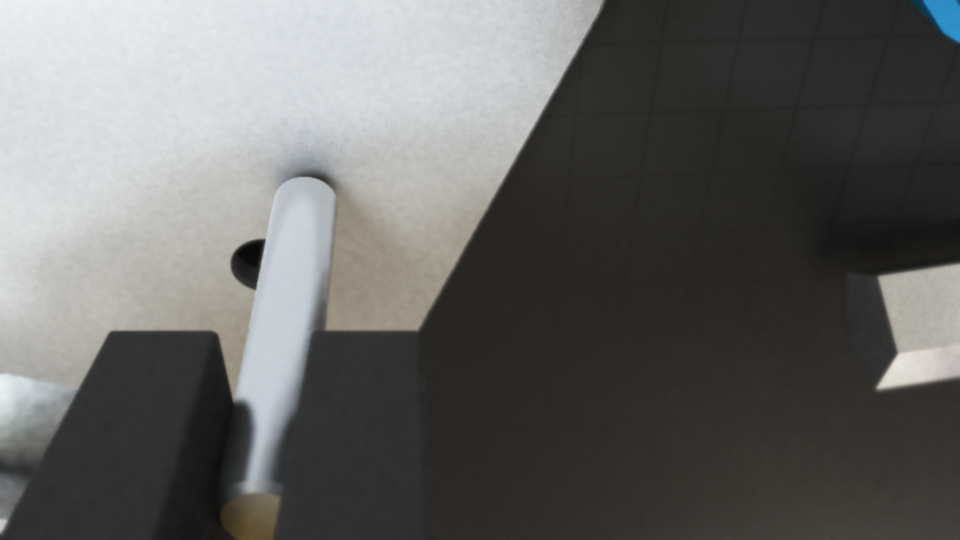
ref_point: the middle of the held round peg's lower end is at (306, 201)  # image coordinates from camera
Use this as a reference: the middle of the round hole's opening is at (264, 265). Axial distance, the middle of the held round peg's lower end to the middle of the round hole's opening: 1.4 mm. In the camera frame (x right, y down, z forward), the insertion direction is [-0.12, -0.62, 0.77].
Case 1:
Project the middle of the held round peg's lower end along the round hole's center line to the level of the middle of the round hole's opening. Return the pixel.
(306, 193)
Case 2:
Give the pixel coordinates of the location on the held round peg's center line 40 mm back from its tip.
(261, 509)
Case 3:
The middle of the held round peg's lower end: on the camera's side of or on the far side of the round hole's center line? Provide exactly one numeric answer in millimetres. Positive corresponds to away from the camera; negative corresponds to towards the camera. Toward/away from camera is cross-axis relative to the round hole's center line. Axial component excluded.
-9.7
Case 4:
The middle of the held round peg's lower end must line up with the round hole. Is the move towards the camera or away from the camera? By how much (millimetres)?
away, 9.7 mm
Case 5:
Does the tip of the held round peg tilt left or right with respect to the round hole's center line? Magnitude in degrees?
right, 4°
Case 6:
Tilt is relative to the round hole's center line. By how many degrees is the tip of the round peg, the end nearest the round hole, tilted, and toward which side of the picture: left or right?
4° to the right
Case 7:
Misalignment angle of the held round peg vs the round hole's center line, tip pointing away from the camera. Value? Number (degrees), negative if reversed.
+2
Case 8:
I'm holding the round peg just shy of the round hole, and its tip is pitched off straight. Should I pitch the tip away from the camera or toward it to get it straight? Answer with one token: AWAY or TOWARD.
TOWARD
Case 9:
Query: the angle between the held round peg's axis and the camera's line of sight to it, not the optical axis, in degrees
33°
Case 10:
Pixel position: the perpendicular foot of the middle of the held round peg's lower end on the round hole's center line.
(264, 274)
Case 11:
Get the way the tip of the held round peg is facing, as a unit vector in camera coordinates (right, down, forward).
[-0.06, -0.59, 0.81]
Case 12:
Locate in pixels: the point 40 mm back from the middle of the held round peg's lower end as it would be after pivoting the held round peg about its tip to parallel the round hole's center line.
(297, 525)
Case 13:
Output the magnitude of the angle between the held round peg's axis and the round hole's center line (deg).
4°
